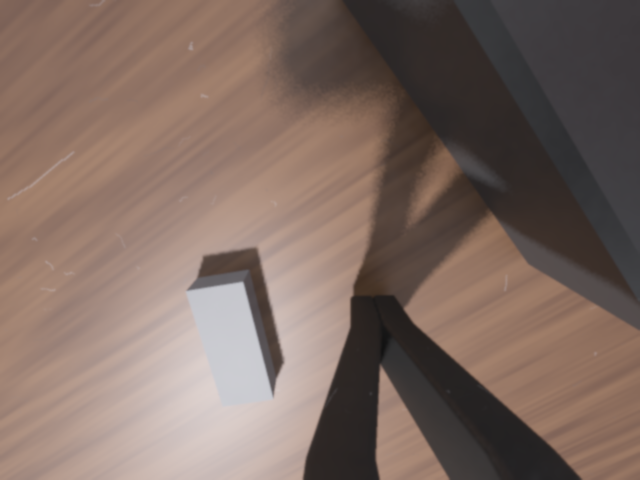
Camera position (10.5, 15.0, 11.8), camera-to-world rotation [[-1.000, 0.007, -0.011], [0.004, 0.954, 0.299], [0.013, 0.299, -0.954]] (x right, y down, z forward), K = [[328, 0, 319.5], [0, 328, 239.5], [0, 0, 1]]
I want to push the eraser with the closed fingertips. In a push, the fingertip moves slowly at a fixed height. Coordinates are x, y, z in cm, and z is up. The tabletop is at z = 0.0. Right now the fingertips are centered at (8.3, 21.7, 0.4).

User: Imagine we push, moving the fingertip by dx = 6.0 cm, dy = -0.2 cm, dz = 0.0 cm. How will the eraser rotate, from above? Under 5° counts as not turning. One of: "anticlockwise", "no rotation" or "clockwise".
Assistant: anticlockwise
